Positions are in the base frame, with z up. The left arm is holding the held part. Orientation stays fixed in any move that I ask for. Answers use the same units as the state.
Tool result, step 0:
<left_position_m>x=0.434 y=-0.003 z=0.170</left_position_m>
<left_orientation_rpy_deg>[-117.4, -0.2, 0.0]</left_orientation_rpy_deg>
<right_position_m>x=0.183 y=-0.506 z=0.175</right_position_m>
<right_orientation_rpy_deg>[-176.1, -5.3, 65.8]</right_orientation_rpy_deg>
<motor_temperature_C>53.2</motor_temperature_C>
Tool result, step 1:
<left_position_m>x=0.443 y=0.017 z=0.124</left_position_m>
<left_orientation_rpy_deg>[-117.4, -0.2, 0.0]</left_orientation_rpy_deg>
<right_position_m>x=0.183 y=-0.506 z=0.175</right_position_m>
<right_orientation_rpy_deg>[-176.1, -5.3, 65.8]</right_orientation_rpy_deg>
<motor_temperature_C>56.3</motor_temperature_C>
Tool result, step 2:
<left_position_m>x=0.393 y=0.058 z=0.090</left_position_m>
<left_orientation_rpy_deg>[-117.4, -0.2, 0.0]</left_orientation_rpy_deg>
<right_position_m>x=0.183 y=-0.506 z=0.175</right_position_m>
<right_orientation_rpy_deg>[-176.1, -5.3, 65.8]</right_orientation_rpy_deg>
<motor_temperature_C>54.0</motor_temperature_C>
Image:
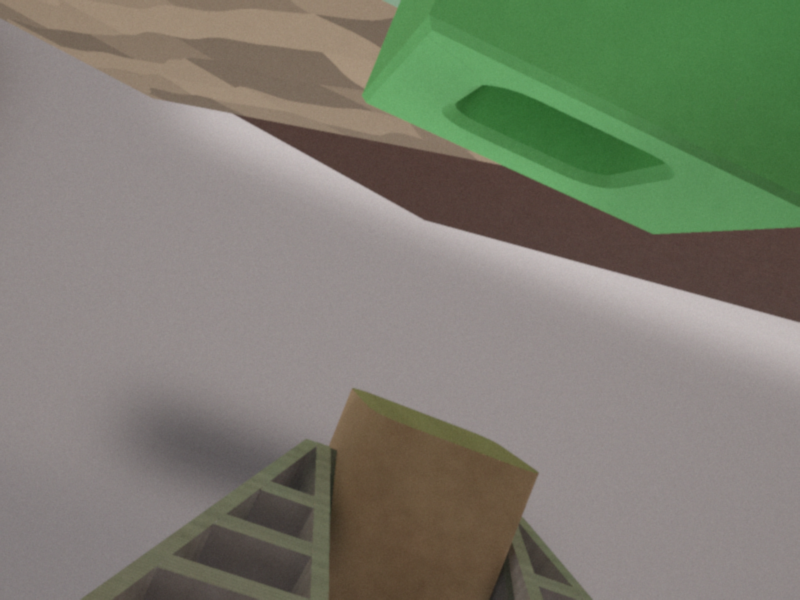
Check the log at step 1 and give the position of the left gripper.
x=0.443 y=0.017 z=0.124

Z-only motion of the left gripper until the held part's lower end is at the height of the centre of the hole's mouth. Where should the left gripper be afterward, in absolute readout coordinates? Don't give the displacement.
x=0.393 y=0.058 z=0.052

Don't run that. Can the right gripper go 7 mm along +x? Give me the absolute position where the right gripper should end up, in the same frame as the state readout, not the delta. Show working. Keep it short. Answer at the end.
Now at x=0.183 y=-0.506 z=0.175
Move by x=0.007 y=0.000 z=0.000
x: 0.183 + 0.007 = 0.190
y: -0.506 + 0.000 = -0.506
z: 0.175 + 0.000 = 0.175
Answer: x=0.190 y=-0.506 z=0.175
